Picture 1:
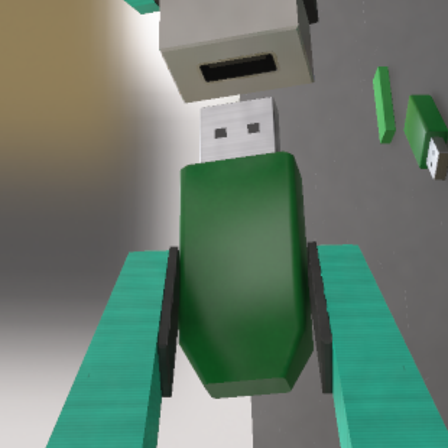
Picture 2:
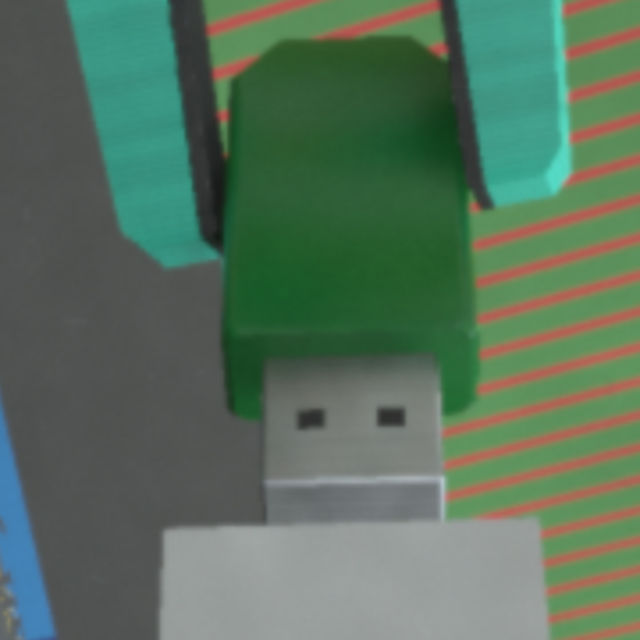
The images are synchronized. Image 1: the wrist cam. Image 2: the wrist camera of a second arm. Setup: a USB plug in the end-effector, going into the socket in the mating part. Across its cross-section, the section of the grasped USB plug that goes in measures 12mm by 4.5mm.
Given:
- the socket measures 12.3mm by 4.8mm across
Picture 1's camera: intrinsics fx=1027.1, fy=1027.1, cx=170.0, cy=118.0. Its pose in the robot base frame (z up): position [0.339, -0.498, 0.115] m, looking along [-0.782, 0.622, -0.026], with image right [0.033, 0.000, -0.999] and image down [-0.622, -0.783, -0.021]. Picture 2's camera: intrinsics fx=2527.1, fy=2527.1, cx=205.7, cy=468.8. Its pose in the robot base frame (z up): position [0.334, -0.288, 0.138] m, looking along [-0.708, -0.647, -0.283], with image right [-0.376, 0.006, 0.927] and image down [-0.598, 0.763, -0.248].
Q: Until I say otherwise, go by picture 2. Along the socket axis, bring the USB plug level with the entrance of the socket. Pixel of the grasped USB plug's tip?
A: (355, 600)

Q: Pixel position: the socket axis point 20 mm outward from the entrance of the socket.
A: (349, 378)

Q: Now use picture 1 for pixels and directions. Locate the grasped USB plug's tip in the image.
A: (239, 109)

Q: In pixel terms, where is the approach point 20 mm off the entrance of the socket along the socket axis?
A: (241, 170)

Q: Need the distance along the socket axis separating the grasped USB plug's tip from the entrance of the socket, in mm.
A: 8

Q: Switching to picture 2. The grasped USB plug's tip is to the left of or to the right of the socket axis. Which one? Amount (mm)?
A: 0 mm

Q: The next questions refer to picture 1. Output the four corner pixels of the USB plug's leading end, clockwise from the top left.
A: (199, 106), (273, 95), (278, 111), (206, 122)

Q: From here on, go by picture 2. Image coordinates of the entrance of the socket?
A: (354, 599)

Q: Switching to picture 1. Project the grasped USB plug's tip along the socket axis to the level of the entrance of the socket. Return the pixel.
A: (237, 68)

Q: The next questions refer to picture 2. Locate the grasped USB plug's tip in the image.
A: (353, 504)

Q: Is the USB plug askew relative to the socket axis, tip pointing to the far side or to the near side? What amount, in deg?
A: 0.0°

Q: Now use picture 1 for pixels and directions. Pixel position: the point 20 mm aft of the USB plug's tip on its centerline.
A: (242, 217)

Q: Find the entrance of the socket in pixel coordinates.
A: (238, 67)

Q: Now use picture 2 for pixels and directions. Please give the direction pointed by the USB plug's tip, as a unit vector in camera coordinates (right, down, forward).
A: [-0.03, 0.73, -0.68]

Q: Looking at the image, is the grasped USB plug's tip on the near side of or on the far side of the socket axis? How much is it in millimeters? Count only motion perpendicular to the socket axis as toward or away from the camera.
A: 0 mm

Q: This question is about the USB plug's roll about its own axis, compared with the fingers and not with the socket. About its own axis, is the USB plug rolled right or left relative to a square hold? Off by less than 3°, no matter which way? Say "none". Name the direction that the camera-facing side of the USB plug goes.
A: right

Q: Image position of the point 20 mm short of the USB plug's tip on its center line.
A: (349, 296)

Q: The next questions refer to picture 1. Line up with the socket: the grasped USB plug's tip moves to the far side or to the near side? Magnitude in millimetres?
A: 0 mm
